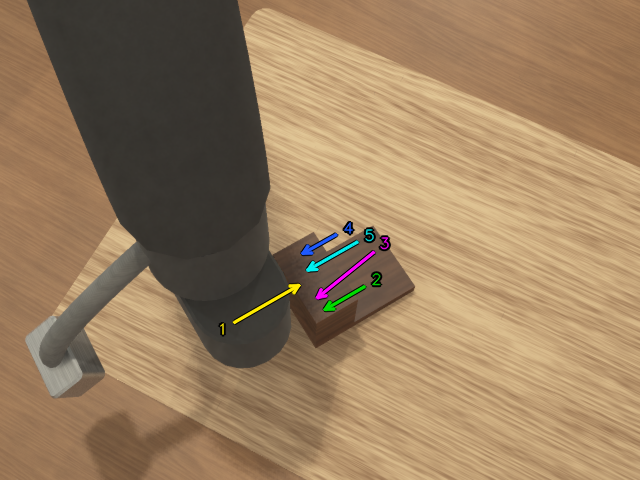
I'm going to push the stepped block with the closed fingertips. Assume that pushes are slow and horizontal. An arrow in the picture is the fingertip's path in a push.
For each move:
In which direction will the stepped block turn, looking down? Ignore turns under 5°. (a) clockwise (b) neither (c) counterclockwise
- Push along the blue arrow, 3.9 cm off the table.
c
